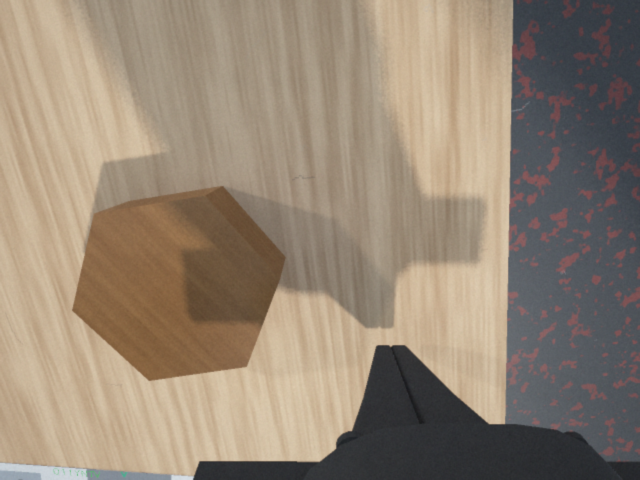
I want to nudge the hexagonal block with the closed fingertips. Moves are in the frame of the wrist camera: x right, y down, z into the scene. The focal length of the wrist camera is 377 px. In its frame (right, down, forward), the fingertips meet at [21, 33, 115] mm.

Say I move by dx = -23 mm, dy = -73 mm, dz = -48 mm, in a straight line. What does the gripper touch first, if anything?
Nothing
